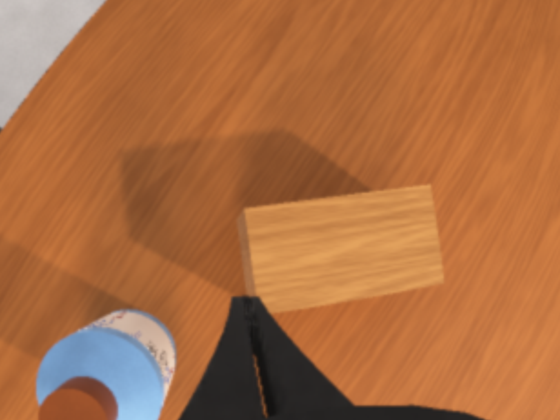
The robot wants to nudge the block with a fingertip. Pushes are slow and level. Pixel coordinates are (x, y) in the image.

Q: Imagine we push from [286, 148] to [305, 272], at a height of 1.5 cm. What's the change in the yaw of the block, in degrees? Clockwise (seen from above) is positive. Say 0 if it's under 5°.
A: -42

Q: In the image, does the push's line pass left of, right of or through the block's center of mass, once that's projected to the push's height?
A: Left of it

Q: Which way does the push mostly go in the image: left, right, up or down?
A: down
